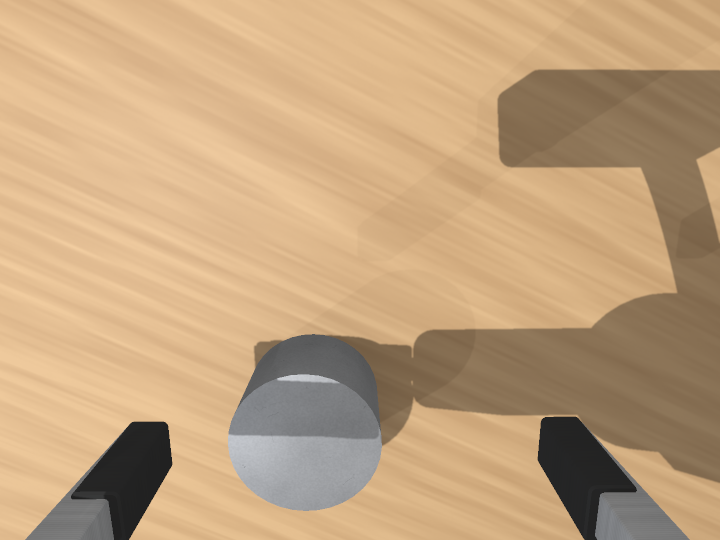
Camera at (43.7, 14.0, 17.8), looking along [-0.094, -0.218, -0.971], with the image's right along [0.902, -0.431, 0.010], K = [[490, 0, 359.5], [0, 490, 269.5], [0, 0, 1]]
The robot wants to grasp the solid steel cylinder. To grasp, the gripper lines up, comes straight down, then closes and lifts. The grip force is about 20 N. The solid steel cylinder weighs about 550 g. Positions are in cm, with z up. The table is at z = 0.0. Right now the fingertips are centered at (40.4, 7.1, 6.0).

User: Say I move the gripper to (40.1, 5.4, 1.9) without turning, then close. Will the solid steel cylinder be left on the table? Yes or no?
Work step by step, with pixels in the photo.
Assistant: Open fingertips: (228, 419) and (505, 415)
Their height above the table: 1.9 cm
Way in: clear.
The fingers overlap it by 1.6 cm from their tips.
Width at the pads: 5.0 cm
Once gripped, the pads press on it head-on.
Weight: about 550 g
Center of mass: (309, 417), 0.1 cm horizontally from the middle of where it's gripped
The pads can hold that.
Answer: No
